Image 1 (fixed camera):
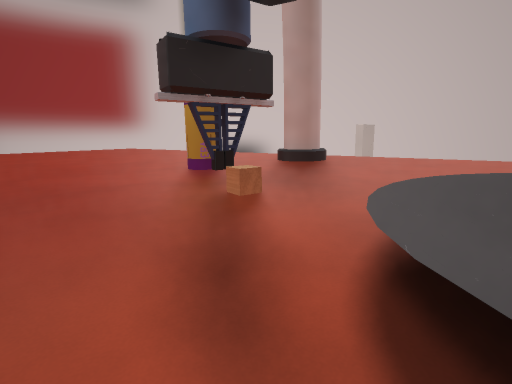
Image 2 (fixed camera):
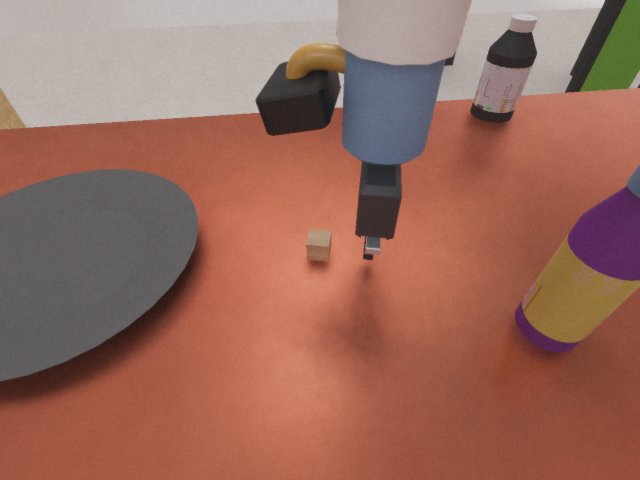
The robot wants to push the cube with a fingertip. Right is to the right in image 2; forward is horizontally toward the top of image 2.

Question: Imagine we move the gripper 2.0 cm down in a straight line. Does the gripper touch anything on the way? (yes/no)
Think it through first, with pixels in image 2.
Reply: Path of the gripper's tip: [368, 251] to [366, 266]
Height above the table: 1.4 cm to -0.6 cm
After 1.5 cm, a finger hits the table at [362, 261].
Answer: yes
